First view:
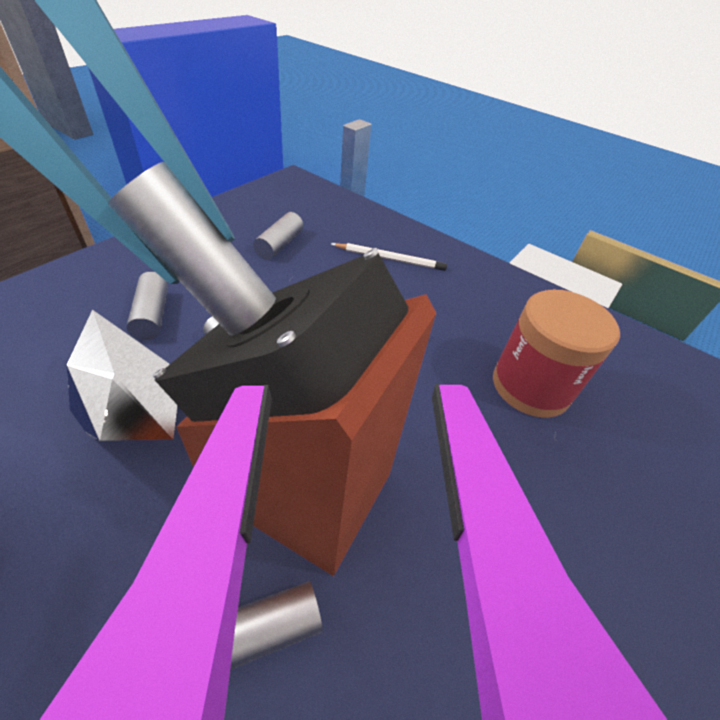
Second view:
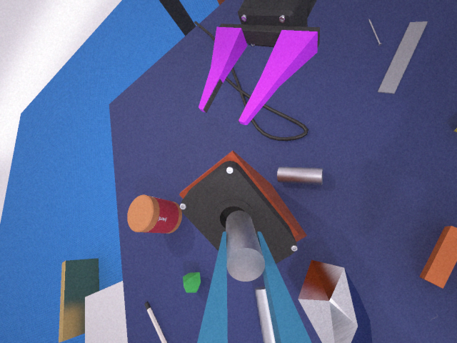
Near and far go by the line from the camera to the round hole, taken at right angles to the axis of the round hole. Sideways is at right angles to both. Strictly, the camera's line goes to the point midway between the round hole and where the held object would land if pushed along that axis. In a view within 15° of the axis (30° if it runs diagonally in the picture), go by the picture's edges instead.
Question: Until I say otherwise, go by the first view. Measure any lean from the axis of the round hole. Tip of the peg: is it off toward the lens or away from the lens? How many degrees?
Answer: Away from the lens, 4°
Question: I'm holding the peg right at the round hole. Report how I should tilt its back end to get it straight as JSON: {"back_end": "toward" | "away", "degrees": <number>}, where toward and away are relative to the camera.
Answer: {"back_end": "away", "degrees": 4}
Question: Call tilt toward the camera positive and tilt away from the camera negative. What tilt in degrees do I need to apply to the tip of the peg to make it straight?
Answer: +4°
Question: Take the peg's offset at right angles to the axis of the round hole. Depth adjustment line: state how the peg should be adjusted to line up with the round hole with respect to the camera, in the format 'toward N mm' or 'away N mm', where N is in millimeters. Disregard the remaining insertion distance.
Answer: toward 2.4 mm
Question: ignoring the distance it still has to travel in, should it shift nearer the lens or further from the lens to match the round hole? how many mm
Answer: nearer the lens, 2.4 mm
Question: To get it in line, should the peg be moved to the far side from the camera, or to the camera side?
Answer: To the camera side, 2.4 mm.
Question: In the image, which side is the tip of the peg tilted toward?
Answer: Right
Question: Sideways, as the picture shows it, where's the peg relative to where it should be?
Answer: Too far left
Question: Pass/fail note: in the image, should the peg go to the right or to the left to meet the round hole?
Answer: To the right
